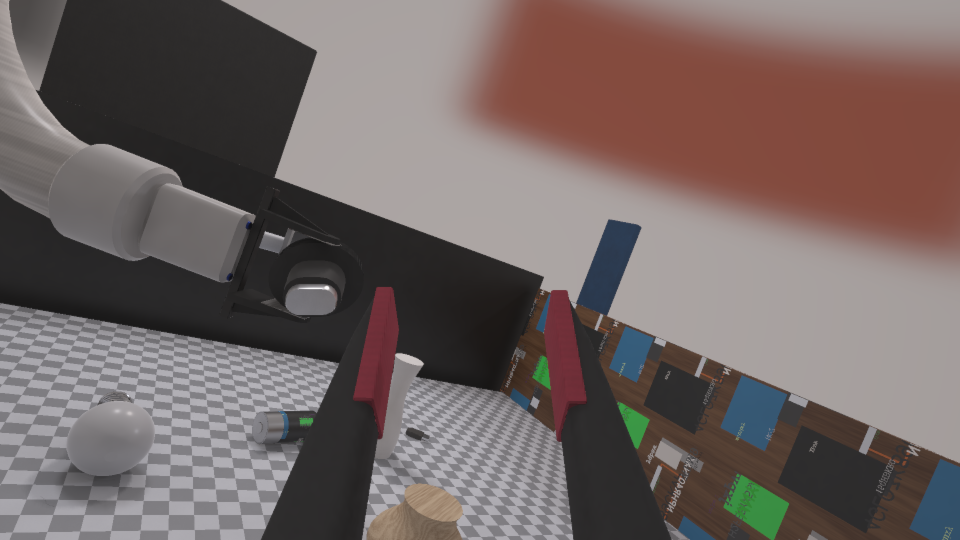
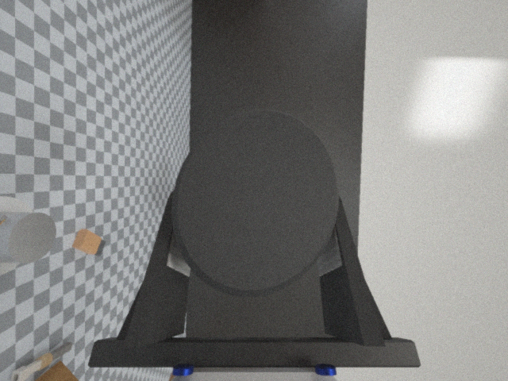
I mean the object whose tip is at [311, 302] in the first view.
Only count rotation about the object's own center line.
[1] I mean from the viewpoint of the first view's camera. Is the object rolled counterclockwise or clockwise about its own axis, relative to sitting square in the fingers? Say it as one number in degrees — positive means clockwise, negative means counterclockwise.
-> -20
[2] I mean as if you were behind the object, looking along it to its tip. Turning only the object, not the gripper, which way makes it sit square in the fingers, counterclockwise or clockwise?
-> Counterclockwise
